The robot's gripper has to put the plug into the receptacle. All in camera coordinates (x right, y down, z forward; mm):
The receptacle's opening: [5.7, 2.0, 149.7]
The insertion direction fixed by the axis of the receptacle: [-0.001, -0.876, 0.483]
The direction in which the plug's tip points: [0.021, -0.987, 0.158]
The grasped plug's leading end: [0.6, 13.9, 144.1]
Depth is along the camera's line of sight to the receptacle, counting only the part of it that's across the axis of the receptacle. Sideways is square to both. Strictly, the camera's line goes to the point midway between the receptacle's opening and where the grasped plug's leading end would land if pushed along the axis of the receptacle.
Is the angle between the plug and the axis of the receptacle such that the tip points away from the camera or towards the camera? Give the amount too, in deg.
Towards, 19.7°

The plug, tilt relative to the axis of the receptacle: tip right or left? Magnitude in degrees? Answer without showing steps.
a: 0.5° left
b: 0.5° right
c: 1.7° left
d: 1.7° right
d

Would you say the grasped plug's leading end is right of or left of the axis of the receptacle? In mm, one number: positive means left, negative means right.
5.2

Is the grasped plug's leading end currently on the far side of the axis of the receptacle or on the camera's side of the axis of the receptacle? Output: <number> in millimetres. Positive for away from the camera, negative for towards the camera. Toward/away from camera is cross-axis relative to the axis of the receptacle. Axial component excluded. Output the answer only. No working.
0.6
